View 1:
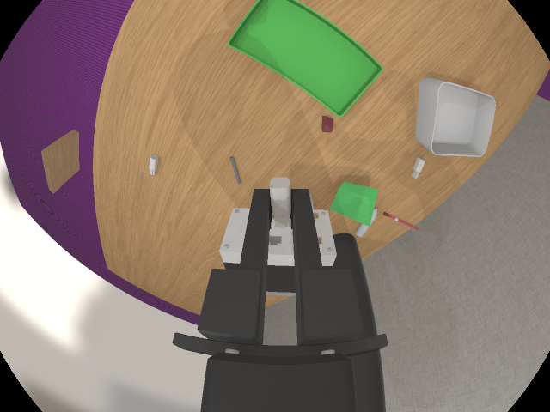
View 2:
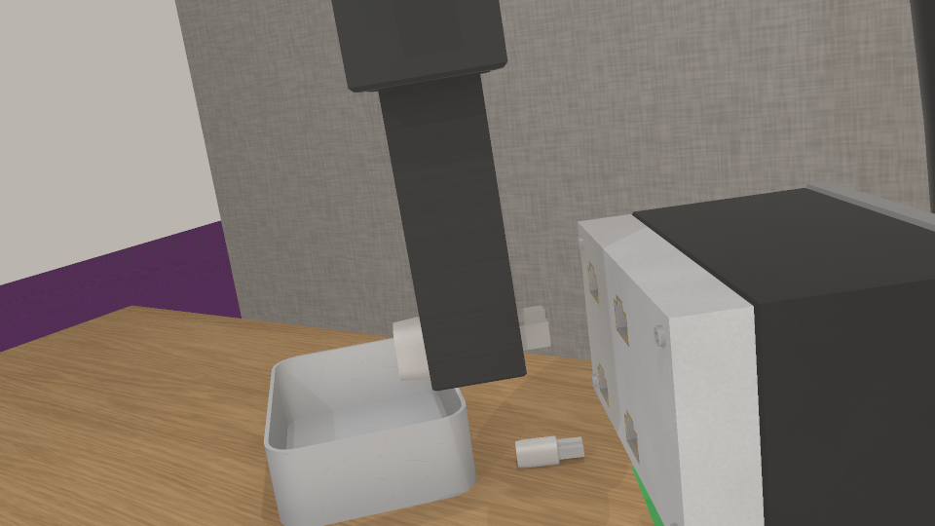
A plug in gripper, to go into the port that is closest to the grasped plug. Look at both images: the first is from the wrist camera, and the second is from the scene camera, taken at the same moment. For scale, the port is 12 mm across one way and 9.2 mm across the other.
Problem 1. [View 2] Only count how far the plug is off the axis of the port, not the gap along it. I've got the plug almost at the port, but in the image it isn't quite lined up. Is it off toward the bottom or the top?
top
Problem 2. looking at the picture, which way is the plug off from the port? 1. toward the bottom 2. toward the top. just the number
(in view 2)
2
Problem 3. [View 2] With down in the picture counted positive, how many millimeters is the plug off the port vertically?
-1.4 mm
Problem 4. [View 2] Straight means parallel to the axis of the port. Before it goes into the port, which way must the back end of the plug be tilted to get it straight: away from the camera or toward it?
The back end must be tilted 2° away from the camera.
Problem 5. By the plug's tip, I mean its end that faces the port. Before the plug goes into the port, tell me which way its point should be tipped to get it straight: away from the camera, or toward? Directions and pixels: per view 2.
Toward
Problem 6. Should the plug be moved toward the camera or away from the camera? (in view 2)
toward the camera
